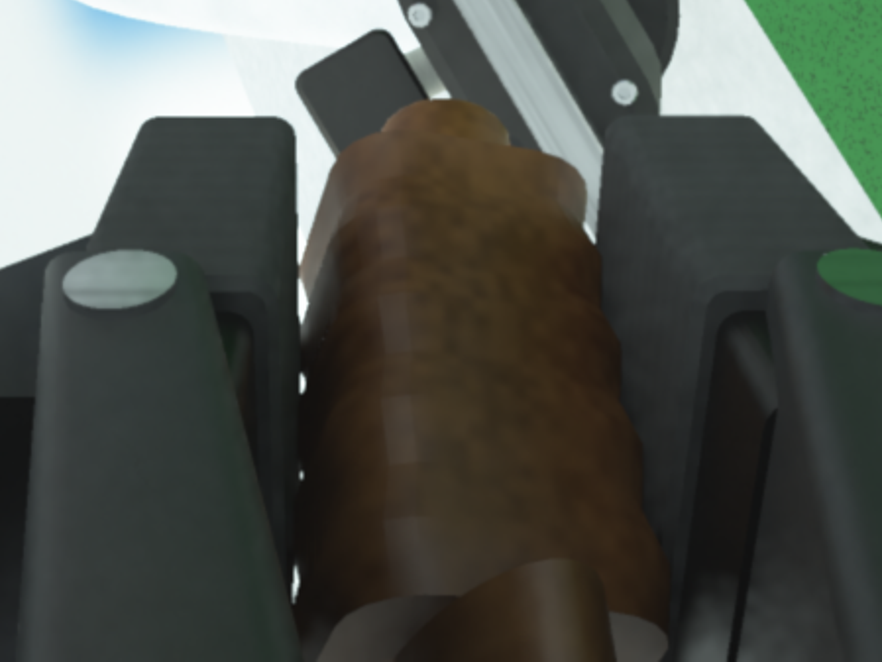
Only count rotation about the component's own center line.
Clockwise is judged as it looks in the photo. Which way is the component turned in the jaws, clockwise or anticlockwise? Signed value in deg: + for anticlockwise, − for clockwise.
-13
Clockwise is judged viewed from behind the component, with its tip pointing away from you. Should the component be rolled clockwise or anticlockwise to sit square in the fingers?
Anticlockwise
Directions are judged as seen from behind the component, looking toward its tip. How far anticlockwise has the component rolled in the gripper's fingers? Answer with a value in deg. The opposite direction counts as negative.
-13
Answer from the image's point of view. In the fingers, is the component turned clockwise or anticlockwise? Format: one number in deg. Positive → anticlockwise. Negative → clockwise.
-13
